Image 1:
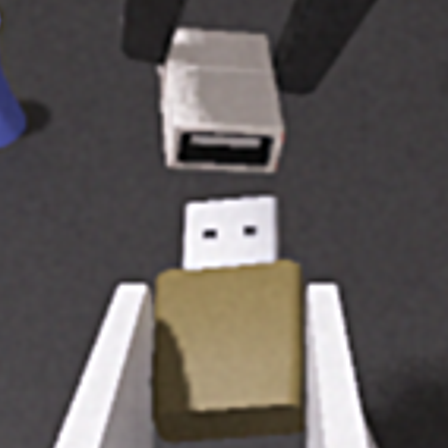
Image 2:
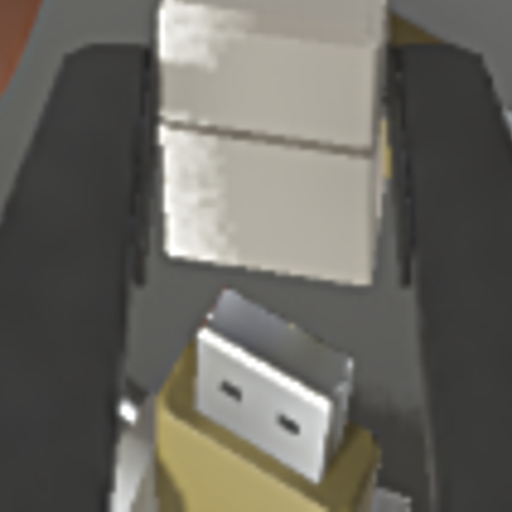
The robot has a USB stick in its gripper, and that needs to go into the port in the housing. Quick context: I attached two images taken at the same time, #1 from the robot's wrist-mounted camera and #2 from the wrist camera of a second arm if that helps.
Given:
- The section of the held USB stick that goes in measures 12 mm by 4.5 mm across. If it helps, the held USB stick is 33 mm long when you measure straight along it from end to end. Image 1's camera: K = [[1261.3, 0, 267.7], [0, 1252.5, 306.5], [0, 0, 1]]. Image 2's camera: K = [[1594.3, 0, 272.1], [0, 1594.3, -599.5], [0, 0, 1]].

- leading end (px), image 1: (233, 210)
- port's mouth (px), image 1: (225, 149)
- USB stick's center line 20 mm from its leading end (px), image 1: (230, 332)
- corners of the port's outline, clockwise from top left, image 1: (184, 133), (270, 138), (265, 164), (180, 160)
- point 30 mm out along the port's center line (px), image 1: (245, 302)
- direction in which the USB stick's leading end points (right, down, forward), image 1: [0.00, -0.82, 0.58]
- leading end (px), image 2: (276, 344)
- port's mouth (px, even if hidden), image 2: (276, 228)
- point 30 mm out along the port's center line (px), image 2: (276, 488)
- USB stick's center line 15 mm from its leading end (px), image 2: (266, 440)
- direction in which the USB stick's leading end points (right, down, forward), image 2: [0.05, -0.85, -0.52]
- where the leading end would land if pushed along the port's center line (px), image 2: (276, 228)
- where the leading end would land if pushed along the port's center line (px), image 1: (225, 149)
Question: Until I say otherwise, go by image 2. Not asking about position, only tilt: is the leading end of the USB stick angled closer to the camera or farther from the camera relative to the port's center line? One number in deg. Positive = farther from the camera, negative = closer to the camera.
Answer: -9
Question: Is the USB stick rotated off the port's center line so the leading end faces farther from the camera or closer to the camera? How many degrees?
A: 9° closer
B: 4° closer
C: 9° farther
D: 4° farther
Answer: A
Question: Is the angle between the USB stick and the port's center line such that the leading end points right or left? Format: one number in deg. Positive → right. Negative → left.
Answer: 3
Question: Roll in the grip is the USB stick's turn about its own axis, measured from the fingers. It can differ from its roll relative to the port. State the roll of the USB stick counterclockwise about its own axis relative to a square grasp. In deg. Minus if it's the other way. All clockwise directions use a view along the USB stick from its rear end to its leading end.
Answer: 8
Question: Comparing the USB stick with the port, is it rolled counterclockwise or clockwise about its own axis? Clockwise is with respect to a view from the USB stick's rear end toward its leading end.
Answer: counterclockwise
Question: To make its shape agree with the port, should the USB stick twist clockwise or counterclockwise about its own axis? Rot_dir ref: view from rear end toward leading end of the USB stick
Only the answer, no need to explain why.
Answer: clockwise
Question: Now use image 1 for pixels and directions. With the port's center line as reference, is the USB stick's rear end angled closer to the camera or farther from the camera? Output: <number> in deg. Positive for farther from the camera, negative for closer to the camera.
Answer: 7
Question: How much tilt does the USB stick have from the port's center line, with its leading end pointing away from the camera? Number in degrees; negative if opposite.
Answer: -7
